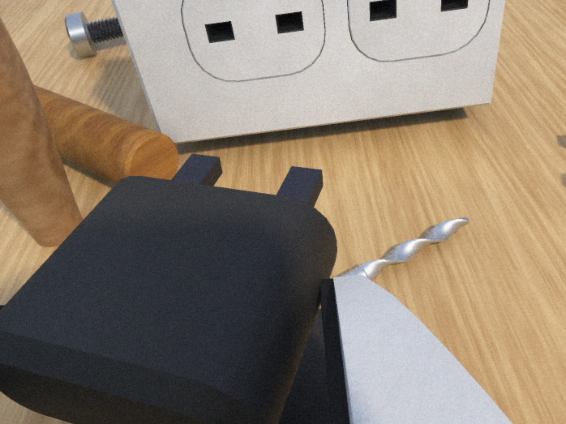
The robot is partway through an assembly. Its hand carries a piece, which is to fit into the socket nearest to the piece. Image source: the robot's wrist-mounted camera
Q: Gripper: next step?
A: Swing the piece's back end 19° right and 3° closer to the camera, pivoting on its tip. Turn it 3° counterclockwise, as seen from its back end. Move the piece 2.4 mm left. Then slide it straight in.
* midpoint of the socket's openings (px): (254, 27)
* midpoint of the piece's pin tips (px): (256, 167)
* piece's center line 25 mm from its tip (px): (204, 253)
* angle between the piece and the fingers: 20°
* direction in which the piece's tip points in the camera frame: [0.30, -0.64, 0.71]
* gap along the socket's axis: 73.3 mm
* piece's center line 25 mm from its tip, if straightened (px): (253, 255)
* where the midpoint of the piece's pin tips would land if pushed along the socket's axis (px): (262, 29)
